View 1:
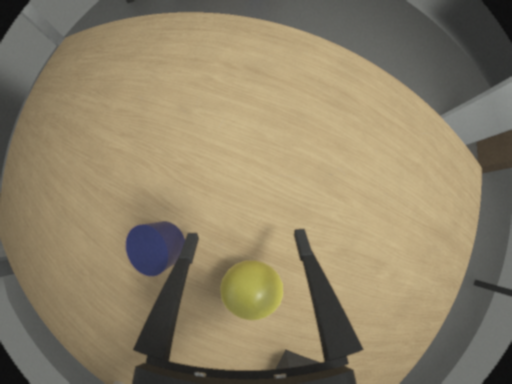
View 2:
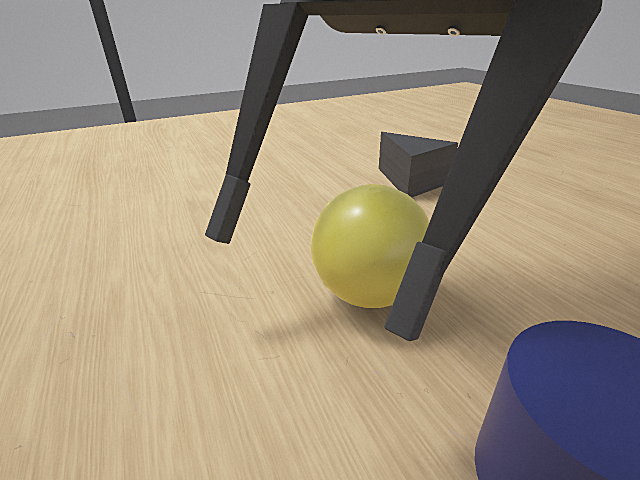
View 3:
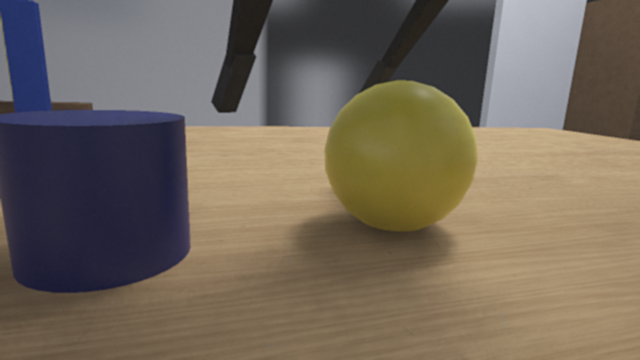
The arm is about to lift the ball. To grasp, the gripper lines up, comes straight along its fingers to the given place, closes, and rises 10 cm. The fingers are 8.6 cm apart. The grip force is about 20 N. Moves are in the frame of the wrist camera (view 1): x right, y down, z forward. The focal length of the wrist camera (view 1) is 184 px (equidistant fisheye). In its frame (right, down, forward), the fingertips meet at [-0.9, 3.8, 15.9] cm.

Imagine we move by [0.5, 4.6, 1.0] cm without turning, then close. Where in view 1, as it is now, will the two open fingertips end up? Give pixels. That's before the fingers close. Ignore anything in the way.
[209, 276] and [294, 273]

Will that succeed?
Yes
